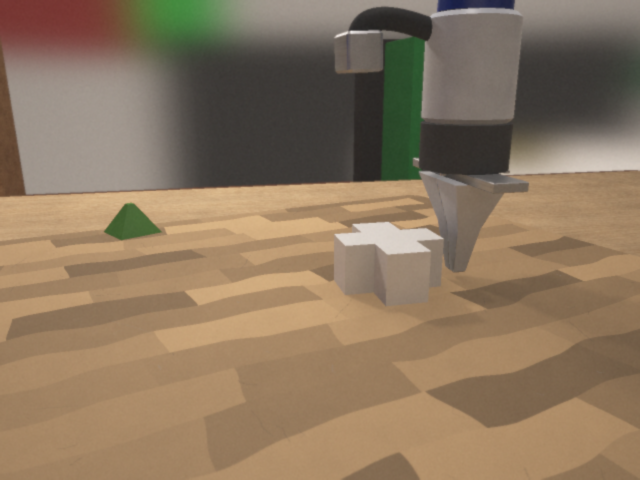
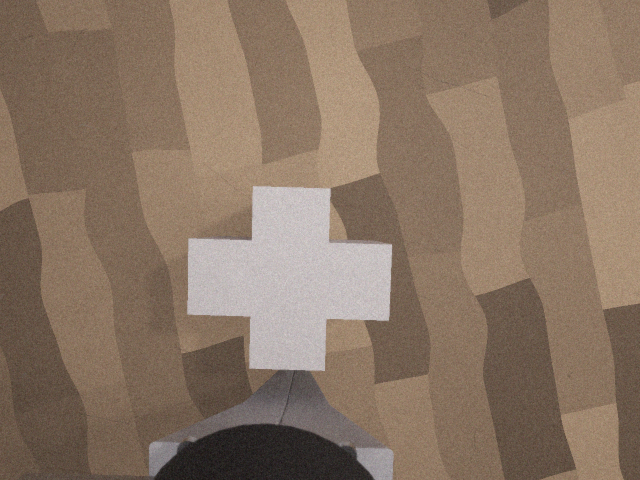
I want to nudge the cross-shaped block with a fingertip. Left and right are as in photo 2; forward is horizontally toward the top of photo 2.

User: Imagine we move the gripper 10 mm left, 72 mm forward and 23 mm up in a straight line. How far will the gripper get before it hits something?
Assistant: About 12 mm
